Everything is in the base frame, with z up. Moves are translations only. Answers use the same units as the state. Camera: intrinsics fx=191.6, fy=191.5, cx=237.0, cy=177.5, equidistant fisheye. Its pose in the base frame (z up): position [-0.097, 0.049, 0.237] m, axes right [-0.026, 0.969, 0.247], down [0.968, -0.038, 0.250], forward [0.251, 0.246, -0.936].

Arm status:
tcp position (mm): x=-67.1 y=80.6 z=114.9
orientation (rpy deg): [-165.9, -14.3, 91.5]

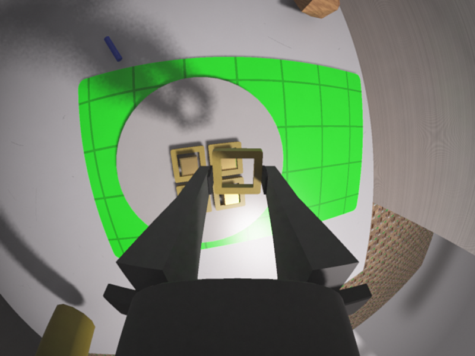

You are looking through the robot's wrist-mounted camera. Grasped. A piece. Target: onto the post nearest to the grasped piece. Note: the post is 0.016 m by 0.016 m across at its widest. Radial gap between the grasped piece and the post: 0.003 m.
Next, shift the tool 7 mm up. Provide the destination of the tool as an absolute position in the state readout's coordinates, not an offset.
x=-67.1 y=80.6 z=121.9
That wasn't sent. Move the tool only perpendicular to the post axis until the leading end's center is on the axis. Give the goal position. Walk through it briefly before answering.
Now at x=-67.1 y=80.6 z=114.9
Move by x=2.0 y=3.6 z=0.0
x: -67.1 + 2.0 = -65.1
y: 80.6 + 3.6 = 84.2
z: 114.9 + 0.0 = 114.9
=> x=-65.1 y=84.2 z=114.9
